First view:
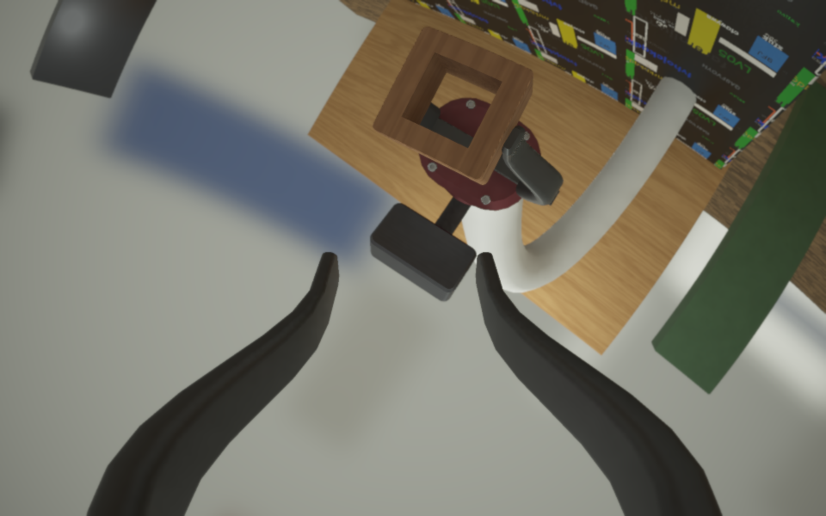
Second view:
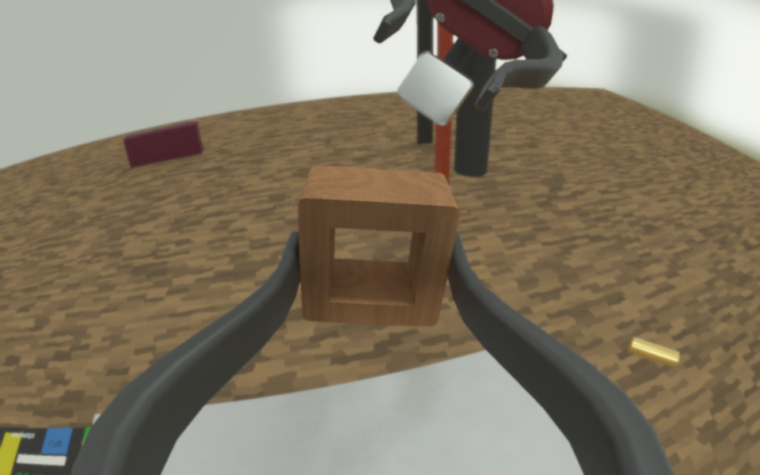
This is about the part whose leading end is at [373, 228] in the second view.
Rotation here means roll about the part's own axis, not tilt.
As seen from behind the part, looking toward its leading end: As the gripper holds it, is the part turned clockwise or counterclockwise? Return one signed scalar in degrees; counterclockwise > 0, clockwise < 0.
-4.3

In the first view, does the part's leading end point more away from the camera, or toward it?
toward

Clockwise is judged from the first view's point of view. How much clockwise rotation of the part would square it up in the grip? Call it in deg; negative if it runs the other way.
+4.3

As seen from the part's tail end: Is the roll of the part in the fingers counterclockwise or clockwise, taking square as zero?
clockwise
